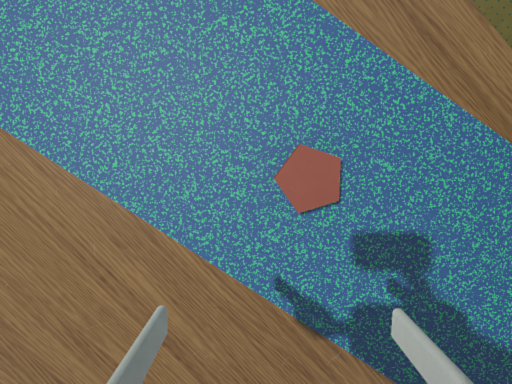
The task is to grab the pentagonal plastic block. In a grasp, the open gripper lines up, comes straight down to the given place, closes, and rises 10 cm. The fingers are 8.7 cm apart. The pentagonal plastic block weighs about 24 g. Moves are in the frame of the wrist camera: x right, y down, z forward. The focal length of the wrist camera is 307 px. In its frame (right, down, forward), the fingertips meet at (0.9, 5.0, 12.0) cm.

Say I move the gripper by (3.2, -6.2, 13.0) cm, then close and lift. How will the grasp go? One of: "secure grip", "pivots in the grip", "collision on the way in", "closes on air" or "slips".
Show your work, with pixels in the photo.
Open fingertips: (252, 177) and (359, 178)
Their height above the table: 0.7 cm
Way in: clear.
The fingers overlap it by 0.6 cm from their tips.
Width at the pads: 5.1 cm
Once gripped, the pads press on it head-on.
Weight: about 24 g
Center of mass: (309, 178), 0.3 cm horizontally from the middle of where it's gripped
The pads can hold that.
Answer: secure grip

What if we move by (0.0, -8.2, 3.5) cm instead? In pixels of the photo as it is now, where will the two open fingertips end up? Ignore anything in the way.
(188, 129) and (360, 131)

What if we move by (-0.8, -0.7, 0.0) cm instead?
(147, 301) and (369, 303)

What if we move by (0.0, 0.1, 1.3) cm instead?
(176, 310) and (377, 312)

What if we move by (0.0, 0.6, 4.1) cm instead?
(190, 298) and (356, 300)

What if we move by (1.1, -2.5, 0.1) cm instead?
(197, 254) and (418, 257)
